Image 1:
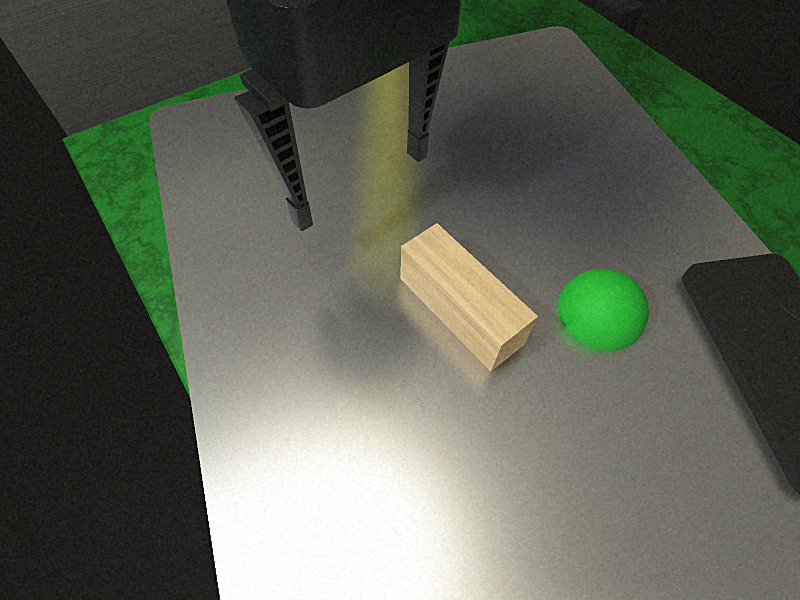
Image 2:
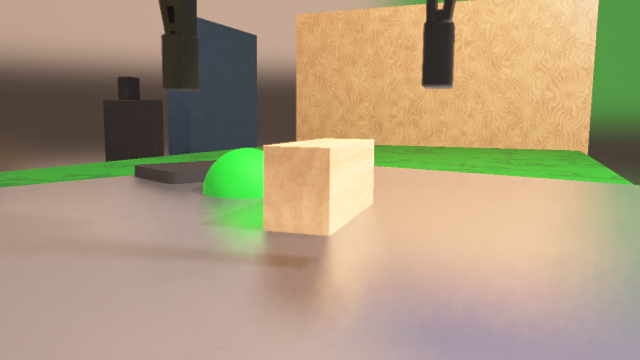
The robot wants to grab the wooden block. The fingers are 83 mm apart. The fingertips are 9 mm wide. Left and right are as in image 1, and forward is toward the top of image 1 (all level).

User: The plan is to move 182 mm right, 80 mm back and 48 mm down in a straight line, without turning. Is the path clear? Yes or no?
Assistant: No
